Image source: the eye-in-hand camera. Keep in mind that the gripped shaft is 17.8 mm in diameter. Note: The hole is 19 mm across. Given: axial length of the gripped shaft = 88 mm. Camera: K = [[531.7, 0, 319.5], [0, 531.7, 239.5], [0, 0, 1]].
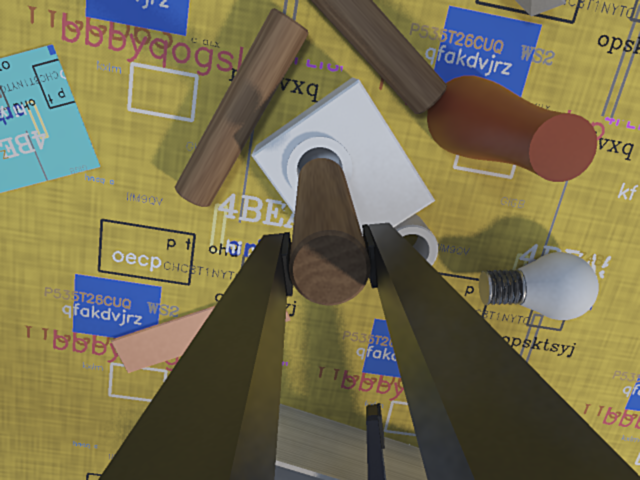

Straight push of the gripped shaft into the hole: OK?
Yes. It's lined up and straight, so guide it straight in.
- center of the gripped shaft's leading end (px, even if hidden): (321, 181)
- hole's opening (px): (319, 170)
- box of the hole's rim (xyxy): [296, 147, 342, 192]
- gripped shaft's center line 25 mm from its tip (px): (323, 197)
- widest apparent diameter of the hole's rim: 46 px
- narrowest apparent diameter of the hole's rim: 45 px
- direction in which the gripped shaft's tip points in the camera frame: [-0.02, -0.32, 0.95]
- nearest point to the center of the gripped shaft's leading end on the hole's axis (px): (321, 180)
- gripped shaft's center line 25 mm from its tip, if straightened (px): (324, 197)
